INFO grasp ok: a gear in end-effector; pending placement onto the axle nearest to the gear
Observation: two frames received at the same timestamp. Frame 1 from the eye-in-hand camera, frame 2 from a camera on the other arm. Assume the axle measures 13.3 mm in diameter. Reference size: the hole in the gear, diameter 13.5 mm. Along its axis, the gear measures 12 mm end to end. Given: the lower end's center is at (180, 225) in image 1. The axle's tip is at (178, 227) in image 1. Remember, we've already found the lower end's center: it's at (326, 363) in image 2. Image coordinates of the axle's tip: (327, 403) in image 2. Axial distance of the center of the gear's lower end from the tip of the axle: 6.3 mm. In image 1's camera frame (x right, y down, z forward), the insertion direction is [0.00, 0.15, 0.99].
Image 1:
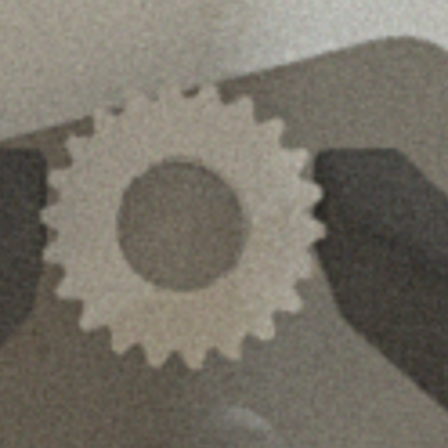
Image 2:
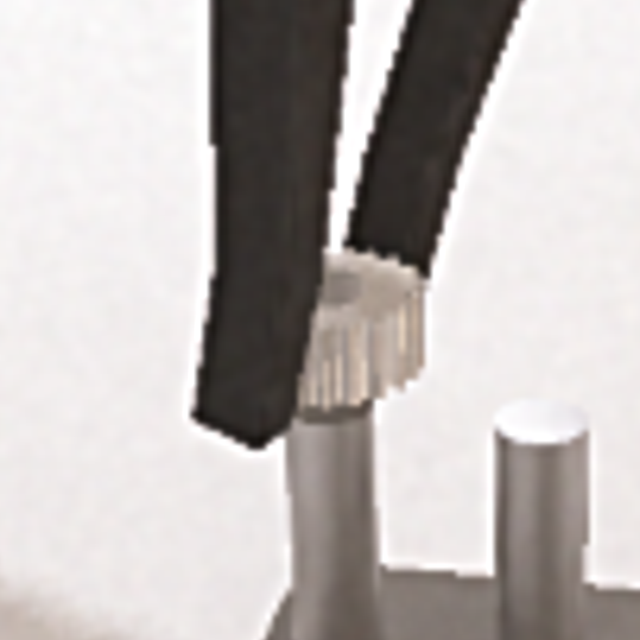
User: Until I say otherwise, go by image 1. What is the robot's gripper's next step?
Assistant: It's lined up and straight, so push it straight on.
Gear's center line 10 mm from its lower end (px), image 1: (182, 223)
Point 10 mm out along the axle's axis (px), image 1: (180, 225)
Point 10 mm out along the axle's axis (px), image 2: (324, 340)
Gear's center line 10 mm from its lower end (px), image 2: (322, 299)
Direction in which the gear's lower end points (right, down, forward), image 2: [0.03, 0.84, 0.53]
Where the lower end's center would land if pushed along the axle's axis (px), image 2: (327, 403)
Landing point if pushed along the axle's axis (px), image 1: (179, 227)
